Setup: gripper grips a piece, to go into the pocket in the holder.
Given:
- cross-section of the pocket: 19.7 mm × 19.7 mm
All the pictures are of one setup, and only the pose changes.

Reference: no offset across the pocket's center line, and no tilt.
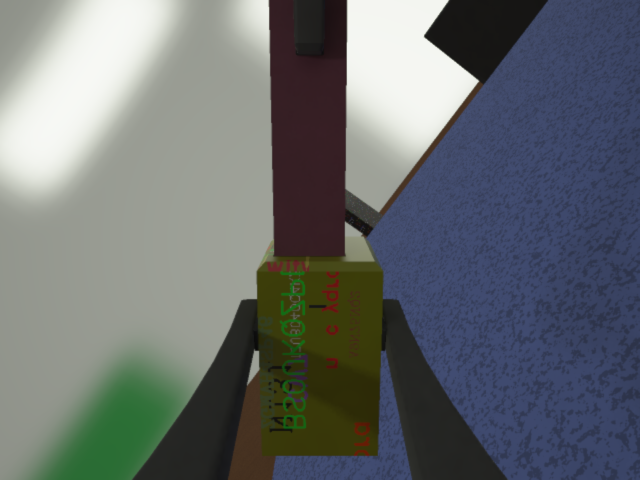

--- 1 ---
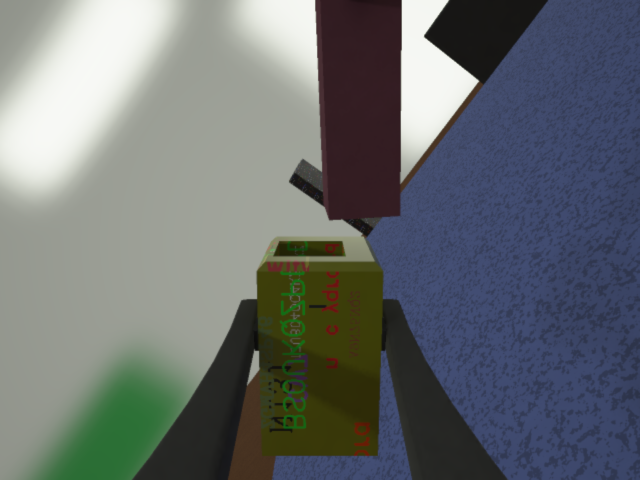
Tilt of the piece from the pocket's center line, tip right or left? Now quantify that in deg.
right, 2 degrees
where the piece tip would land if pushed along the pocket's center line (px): (358, 248)
